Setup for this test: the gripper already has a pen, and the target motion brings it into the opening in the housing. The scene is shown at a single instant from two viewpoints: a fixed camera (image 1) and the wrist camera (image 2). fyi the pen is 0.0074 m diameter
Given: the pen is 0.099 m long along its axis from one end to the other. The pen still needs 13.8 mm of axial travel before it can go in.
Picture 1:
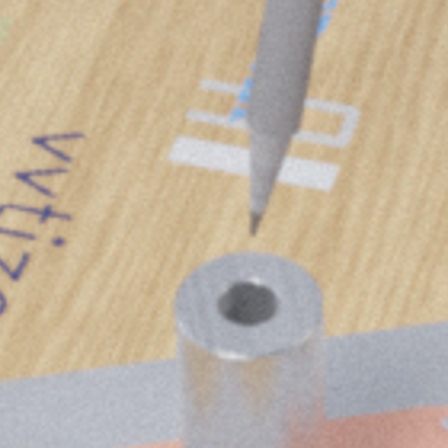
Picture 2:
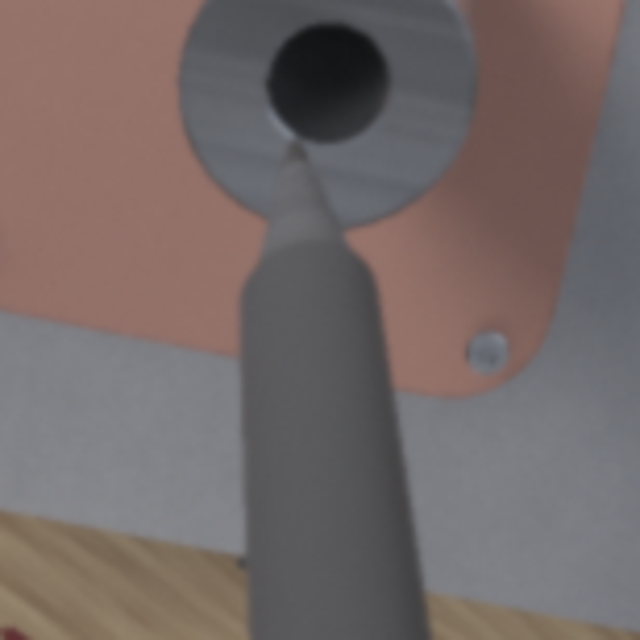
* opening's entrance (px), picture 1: (248, 302)
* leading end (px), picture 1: (252, 235)
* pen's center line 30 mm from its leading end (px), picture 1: (287, 40)
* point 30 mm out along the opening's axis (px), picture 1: (244, 140)
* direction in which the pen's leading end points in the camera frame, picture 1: [-0.15, 0.80, 0.58]
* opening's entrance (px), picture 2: (328, 83)
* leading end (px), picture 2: (294, 142)
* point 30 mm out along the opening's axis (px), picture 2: (294, 215)
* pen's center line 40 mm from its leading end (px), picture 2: (336, 597)
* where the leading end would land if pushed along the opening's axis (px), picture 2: (310, 89)
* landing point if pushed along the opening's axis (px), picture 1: (254, 307)
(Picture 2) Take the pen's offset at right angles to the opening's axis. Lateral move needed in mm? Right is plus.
1.2 mm
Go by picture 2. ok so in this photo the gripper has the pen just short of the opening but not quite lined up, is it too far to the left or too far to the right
too far to the left
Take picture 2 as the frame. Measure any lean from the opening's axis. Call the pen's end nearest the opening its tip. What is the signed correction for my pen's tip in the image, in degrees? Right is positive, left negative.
7°
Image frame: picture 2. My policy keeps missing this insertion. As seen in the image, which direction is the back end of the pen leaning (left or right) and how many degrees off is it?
Right, 7 degrees
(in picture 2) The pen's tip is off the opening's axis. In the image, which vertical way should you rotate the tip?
Down
